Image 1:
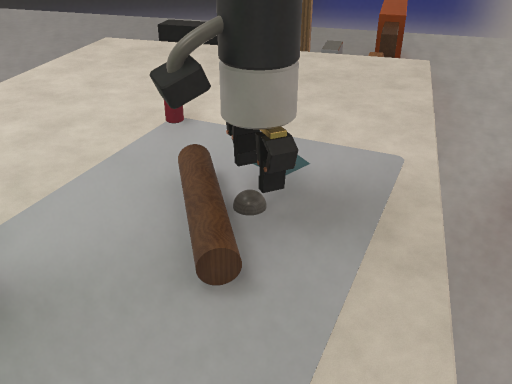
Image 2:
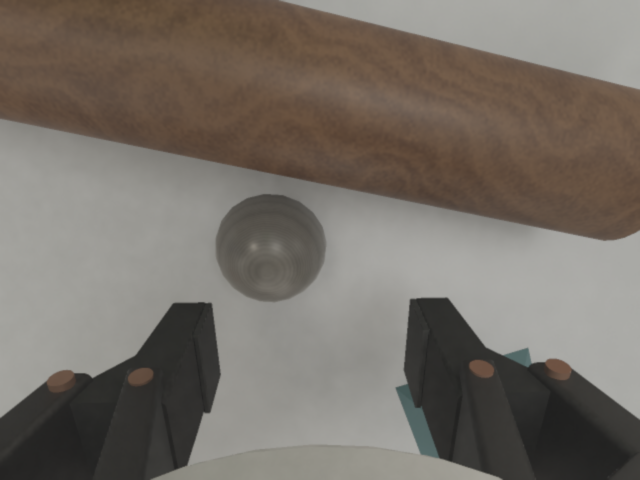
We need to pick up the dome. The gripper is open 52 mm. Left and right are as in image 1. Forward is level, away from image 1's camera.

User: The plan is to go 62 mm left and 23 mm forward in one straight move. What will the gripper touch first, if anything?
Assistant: The wooden rod
